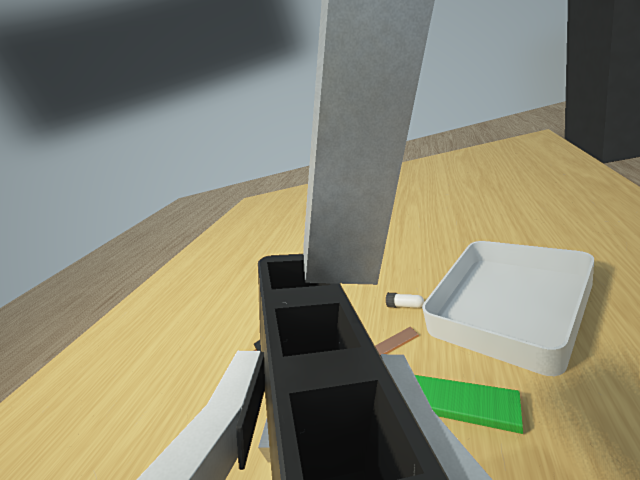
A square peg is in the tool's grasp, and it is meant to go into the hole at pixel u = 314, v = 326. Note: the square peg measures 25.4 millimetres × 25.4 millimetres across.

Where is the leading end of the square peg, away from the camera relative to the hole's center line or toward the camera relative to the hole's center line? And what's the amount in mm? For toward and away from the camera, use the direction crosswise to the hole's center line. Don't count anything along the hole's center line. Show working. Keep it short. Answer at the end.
Tip at x=337, y=264, hole at x=314, y=326
Gap along the axis ≈ 16.1 mm
Pushed straight in, it lands at x=334, y=300
Its miss has a component of 27.0 px away from the camera
Scale that way ≈ 1.57 px/mm
Offset = 27.0 / 1.57 = 17.2 mm
So: 17.2 mm away
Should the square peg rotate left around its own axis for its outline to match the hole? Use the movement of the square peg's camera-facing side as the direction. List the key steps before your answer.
Across its tip, its midline runs from x=304, y=263 to x=369, y=266
Matched to the hole, that would run from x=304, y=266 to x=368, y=263
So it's rolled about 8° left
So: No
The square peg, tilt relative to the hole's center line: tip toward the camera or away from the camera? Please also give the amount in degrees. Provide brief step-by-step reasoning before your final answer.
If it were straight, the square peg would be seen about 63° from end-on
It's seen about 60° from end-on
Its tail end leans 63 - 60 = 3° toward the camera, so its tip points away from the camera
So: 3° away
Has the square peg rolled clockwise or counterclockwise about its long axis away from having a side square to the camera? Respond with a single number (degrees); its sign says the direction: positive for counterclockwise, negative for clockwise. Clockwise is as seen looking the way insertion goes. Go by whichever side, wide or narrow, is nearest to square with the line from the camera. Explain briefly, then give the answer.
Across its tip, its midline runs from x=304, y=263 to x=369, y=266
Square to the camera, that would run from x=304, y=260 to x=370, y=269
So it's rolled about 11° counterclockwise
So: 11
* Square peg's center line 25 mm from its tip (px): x=345, y=203
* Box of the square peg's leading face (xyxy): [303, 248, 377, 284]
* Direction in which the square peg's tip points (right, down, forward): [-0.09, 0.90, 0.44]
